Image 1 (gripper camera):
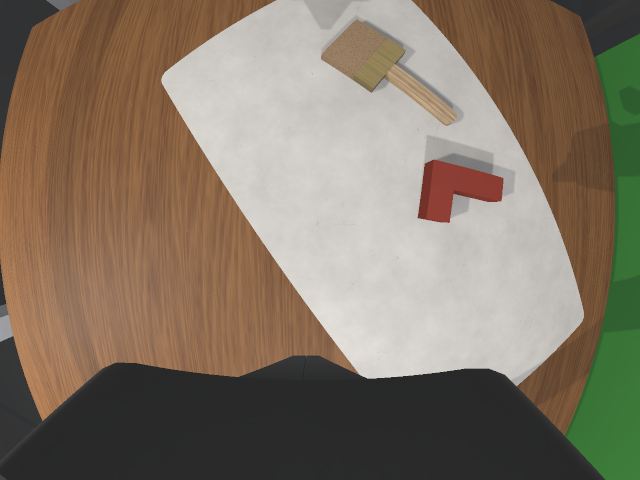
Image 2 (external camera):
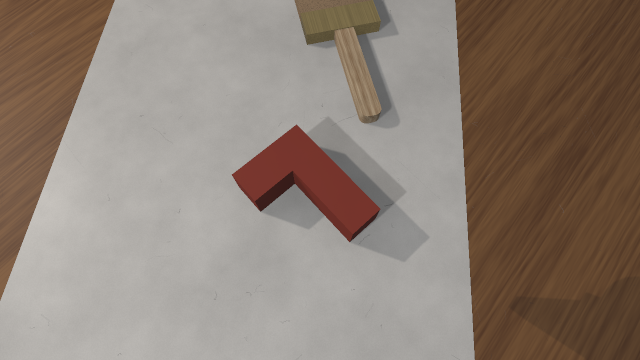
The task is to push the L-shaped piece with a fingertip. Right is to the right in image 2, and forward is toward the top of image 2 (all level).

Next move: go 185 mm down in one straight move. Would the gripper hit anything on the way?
No
